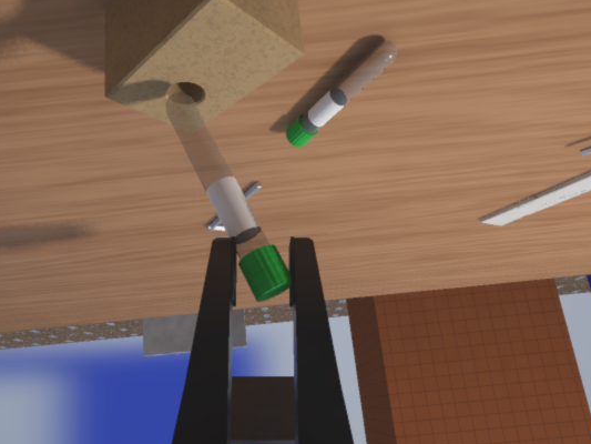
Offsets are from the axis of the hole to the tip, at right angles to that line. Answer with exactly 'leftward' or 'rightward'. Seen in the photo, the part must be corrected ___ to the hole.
rightward
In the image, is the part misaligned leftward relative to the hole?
Yes
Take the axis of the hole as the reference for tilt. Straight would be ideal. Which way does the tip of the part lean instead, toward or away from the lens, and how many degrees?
Away from the lens, 3°
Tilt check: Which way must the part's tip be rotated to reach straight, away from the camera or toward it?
The tip must be rotated 3° toward the camera.
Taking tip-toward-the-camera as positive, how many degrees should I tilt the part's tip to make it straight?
3 degrees
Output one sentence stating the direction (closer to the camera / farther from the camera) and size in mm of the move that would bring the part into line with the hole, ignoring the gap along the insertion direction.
Move it 4.3 mm farther from the camera.
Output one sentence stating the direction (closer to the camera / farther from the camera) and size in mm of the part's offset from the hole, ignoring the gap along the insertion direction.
The part is 4.3 mm closer to the camera.
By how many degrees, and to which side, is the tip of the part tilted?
21° to the left
